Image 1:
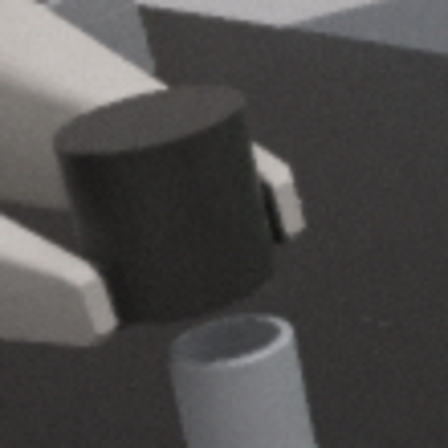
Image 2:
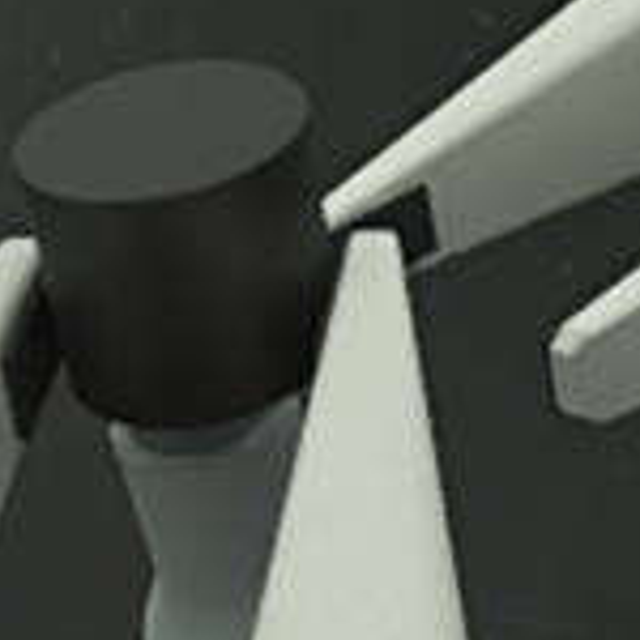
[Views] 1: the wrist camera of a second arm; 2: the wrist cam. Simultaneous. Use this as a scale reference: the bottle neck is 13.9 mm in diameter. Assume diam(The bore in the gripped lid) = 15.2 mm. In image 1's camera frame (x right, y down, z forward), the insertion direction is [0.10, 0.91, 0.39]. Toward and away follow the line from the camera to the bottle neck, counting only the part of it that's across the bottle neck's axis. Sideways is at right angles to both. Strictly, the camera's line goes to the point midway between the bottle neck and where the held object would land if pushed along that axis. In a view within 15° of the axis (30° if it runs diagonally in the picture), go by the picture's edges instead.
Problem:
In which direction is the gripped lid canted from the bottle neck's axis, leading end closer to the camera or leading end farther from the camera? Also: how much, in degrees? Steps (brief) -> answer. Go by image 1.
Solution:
Leading end at [185, 282]
10 mm back along its center line: [165, 195]
If it were straight, that would be at [167, 193]
The difference has a component of 1.5 px closer to the camera
At about 2.56 px/mm, that's 1.5 / 2.56 = 0.6 mm
Its tail end leans asin(0.6 / 10) = 3° that way, so its leading end points farther from the camera
So: Farther, 3°
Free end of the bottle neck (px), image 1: [229, 339]
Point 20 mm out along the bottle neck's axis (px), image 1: [194, 161]
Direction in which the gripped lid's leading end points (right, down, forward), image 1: [0.11, 0.89, 0.45]
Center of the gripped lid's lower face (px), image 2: [209, 348]
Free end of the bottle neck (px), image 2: [203, 406]
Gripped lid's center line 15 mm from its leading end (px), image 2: [171, 171]
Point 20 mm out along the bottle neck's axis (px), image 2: [137, 186]
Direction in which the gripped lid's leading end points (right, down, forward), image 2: [0.07, 0.90, 0.44]
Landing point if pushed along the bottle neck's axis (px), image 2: [230, 423]
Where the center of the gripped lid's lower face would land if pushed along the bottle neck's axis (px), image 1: [198, 342]
